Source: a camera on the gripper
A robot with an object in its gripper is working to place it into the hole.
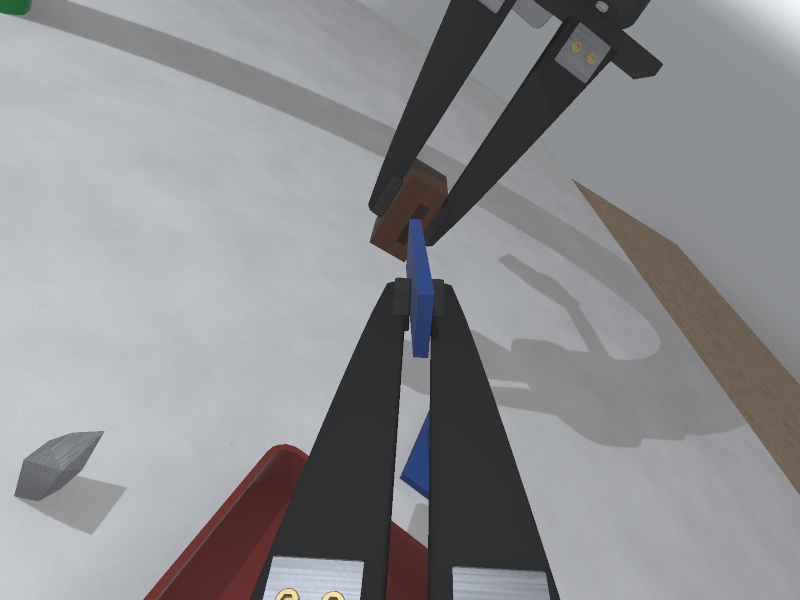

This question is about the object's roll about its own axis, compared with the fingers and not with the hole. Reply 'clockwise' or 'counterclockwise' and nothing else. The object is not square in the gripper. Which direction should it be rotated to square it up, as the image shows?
counterclockwise
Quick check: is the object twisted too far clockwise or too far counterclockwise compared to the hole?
counterclockwise
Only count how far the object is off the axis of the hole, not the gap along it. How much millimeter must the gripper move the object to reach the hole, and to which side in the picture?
1 mm to the left
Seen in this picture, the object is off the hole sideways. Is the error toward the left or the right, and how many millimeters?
Toward the right, 1 mm
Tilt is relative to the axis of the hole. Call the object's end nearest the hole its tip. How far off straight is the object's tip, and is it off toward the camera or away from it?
2.8°, away from the camera
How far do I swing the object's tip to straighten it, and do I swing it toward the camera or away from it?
2.8°, toward the camera
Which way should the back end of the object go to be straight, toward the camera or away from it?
Away from the camera, by 2.8°.
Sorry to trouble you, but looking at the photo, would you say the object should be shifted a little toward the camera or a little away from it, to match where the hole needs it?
away
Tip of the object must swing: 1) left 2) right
2
